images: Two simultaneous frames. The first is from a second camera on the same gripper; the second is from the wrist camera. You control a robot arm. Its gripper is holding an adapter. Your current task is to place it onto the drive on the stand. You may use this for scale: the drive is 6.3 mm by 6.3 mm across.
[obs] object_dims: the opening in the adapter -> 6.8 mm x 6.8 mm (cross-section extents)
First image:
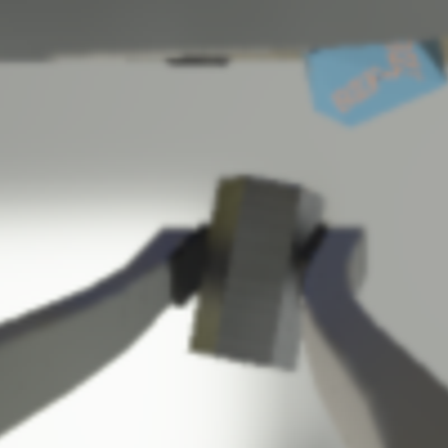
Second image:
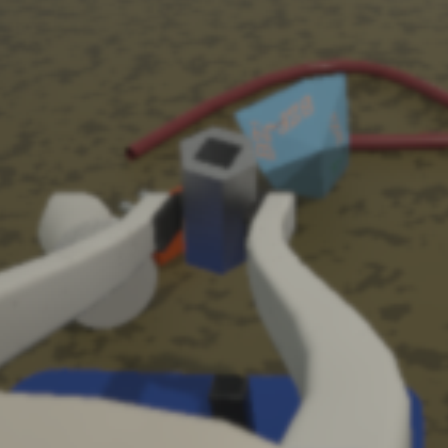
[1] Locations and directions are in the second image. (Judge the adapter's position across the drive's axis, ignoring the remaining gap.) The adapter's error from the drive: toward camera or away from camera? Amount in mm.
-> Away from camera, 22 mm.

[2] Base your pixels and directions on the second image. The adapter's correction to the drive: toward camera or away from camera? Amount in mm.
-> Toward camera, 22 mm.

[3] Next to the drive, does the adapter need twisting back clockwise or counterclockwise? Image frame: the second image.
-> counterclockwise

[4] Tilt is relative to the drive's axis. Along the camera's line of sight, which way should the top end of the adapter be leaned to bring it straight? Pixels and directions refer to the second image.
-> Away from the camera

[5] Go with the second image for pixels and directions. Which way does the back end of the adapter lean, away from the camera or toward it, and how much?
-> Toward the camera, 15 degrees.

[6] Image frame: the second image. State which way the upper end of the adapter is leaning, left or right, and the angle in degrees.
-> Right, 5 degrees

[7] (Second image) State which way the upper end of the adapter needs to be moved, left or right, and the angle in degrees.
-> Left, 5 degrees
